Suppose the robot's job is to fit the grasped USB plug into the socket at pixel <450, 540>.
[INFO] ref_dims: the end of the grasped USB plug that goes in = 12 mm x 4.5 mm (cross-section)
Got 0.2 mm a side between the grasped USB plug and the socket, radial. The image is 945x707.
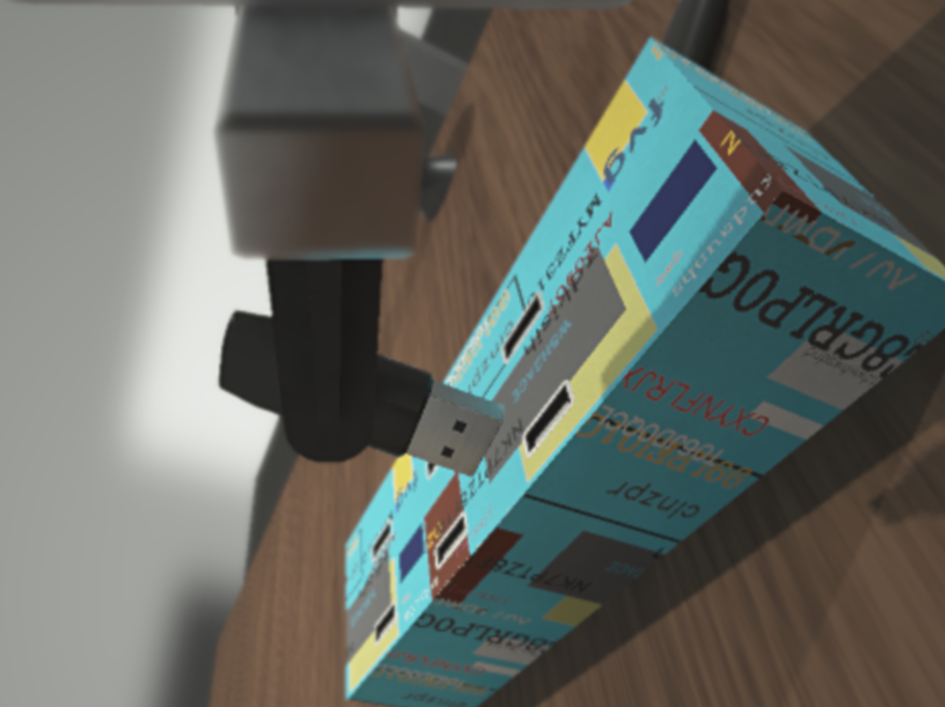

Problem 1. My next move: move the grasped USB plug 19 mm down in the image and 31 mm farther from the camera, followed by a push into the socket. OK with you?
Not yet. Swing the grasped USB plug's back end 3.0 degrees down in the image and 14.8 degrees closer to the camera, pivoting on its leading end. Then make that move, and push it straight in.

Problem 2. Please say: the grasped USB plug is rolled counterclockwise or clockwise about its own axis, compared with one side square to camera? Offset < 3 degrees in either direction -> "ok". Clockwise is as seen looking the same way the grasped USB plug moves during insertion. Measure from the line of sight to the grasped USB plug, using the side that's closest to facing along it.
Clockwise

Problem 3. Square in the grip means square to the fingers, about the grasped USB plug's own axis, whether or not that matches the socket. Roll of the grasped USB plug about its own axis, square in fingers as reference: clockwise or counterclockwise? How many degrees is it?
Counterclockwise, 1.2 degrees
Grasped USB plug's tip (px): (488, 443)
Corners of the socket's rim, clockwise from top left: (463, 514), (466, 531), (438, 566), (436, 549)
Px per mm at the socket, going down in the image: 4.6
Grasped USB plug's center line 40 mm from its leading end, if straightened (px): (242, 363)
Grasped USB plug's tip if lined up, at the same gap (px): (394, 526)
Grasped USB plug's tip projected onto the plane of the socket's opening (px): (557, 465)
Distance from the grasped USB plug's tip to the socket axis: 37 mm
